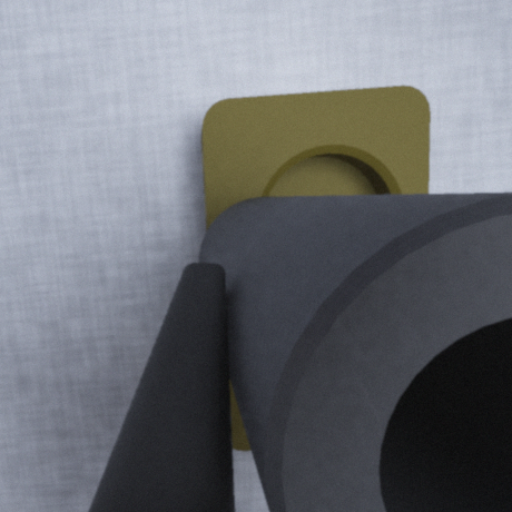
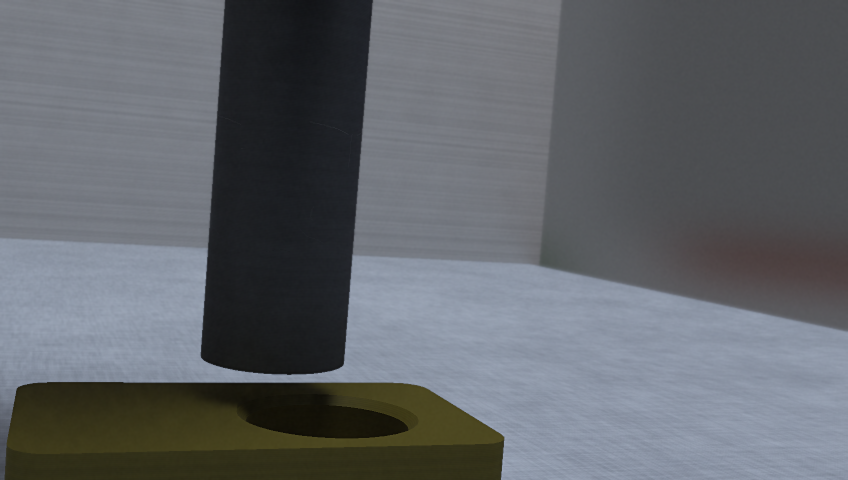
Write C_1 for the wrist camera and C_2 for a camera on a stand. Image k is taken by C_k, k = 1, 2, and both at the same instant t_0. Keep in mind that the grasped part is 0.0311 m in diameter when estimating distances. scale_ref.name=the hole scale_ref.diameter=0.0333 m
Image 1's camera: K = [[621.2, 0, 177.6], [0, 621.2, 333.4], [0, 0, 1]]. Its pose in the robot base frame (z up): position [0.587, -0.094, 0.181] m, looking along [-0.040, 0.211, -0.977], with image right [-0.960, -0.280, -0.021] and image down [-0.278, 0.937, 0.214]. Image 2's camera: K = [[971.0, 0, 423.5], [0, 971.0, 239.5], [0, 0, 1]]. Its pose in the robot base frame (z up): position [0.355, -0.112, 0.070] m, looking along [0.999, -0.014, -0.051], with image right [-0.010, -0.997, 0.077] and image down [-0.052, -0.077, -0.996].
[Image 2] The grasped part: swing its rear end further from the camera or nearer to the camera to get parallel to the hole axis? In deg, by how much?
Further, 1°
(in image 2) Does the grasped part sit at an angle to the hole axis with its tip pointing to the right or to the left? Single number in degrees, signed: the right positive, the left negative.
0
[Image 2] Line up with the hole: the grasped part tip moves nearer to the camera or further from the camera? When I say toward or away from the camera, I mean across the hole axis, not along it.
Nearer
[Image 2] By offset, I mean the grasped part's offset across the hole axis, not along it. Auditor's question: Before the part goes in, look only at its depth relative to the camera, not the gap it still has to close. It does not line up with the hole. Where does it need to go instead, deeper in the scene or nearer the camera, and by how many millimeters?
Nearer the camera, 16 mm
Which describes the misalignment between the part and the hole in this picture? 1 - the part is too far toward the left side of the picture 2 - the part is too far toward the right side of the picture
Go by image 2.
1
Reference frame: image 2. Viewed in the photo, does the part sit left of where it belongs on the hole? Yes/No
Yes
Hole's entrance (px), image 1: (330, 221)
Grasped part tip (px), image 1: (262, 262)
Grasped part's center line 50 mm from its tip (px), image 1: (304, 293)
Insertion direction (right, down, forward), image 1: [0.02, -0.21, 0.98]
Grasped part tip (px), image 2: (273, 358)
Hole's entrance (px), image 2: (328, 414)
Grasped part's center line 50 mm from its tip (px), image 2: (290, 130)
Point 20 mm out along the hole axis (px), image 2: (335, 317)
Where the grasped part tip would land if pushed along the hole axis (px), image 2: (270, 394)
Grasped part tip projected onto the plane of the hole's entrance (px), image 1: (259, 259)
